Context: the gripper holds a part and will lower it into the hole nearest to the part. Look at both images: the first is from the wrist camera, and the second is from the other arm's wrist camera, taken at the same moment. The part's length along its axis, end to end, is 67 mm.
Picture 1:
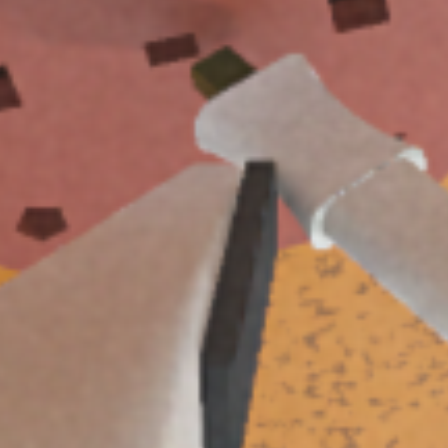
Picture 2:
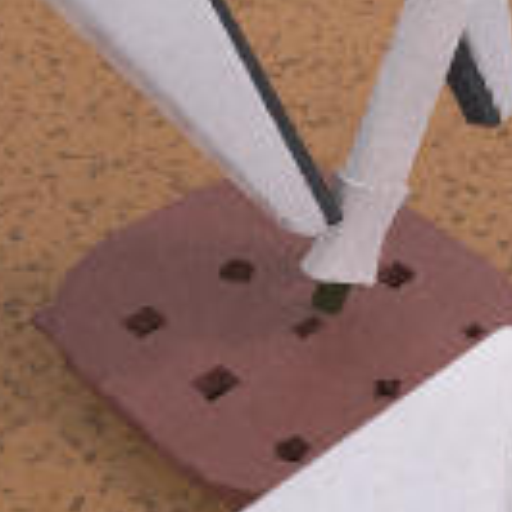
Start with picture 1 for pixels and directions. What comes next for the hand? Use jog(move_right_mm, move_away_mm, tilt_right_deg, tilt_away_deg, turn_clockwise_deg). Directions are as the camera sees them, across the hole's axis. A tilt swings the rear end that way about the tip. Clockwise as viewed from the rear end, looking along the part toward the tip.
jog(-2.6, -0.3, -31, 2, -8)

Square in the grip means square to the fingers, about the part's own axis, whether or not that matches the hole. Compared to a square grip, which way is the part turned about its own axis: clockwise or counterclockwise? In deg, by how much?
Unclear from this view: probably between 12° clockwise and 17° counterclockwise. A closer look or another angle would help.

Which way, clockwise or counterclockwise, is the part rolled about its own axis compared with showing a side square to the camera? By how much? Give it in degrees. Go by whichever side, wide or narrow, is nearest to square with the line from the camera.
Unclear from this view: probably between 41° clockwise and 12° clockwise. A closer look or another angle would help.

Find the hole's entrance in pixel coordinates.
[171, 49]

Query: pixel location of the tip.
[209, 65]

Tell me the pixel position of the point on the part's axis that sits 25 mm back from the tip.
[428, 247]

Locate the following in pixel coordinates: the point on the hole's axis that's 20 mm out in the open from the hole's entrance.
[200, 249]

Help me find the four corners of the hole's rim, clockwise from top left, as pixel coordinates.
[142, 43], [193, 32], [201, 56], [150, 67]

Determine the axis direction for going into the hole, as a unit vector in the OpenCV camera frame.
[-0.18, -0.74, 0.64]

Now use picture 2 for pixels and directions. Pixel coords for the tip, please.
[325, 309]

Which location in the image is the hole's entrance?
[308, 327]

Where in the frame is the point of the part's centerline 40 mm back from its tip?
[432, 21]

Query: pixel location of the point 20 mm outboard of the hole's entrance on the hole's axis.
[286, 204]

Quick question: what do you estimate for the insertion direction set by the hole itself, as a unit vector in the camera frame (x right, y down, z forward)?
[-0.01, 0.72, 0.70]

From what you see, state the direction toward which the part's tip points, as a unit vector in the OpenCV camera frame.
[-0.39, 0.85, 0.34]

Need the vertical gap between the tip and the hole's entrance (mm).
2 mm

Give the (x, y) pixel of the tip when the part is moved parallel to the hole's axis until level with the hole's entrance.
[326, 319]

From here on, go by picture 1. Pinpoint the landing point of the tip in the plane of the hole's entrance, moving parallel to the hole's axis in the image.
[206, 48]
